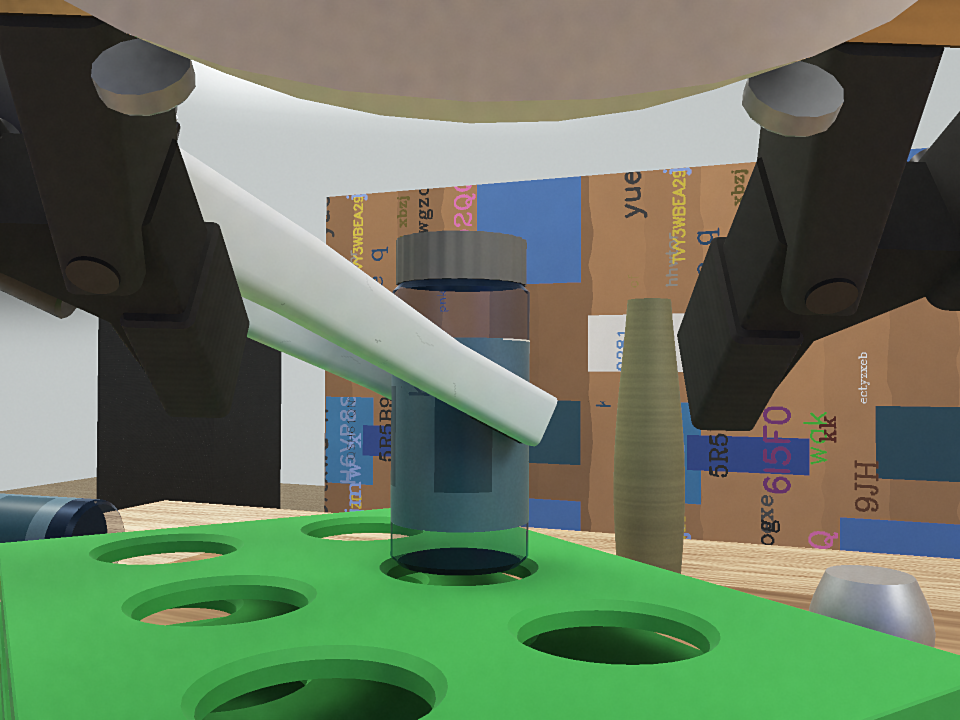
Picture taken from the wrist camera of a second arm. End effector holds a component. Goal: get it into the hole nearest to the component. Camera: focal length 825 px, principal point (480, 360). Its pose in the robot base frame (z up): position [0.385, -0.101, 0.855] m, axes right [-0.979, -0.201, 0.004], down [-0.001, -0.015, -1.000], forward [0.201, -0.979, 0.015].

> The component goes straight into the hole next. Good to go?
Yes. It's lined up and straight, so slide it straight in.
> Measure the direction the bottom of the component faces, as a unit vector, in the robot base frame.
[0.00, 0.00, -1.00]
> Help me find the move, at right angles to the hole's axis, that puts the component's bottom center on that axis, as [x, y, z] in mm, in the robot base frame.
[0.0, 0.0, 0.0]
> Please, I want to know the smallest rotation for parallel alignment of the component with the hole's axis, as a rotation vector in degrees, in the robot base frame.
[0, 0, 0]
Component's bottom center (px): (459, 560)
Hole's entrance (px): (459, 565)
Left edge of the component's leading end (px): (397, 560)
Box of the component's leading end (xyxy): [397, 547, 520, 575]
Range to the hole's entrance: 23.0 cm
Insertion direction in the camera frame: [0.00, 1.00, -0.01]
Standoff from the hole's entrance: 1.4 mm
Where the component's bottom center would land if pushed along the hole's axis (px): (459, 565)
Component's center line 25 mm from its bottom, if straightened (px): (459, 468)
